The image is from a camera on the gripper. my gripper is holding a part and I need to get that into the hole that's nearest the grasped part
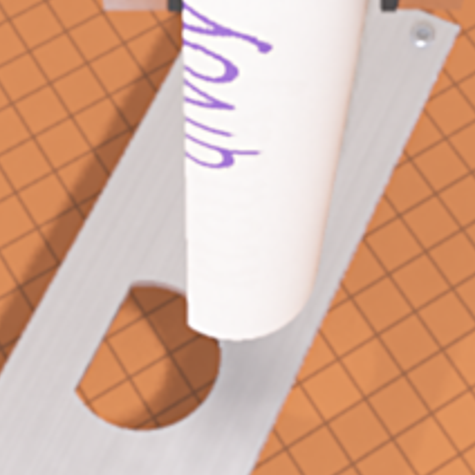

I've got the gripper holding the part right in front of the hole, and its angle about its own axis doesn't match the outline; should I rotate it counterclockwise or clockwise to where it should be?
Rotate it 26° clockwise.
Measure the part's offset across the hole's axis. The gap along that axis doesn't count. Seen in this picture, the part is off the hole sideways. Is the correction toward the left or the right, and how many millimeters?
Toward the left, 15.0 mm
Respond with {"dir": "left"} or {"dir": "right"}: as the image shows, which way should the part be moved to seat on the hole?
{"dir": "left"}
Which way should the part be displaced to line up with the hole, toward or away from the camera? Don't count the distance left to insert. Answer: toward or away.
toward
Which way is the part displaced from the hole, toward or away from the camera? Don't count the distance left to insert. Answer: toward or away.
away
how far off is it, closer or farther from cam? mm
farther, 5.7 mm
